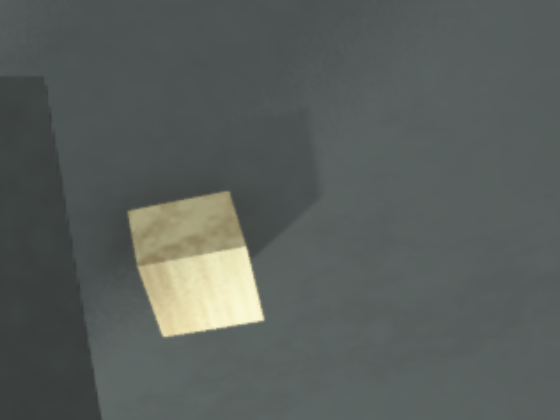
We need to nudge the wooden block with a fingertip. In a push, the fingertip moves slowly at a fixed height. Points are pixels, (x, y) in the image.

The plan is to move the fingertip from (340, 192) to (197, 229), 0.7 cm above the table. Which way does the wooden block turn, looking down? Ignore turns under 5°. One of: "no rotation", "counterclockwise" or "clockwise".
counterclockwise
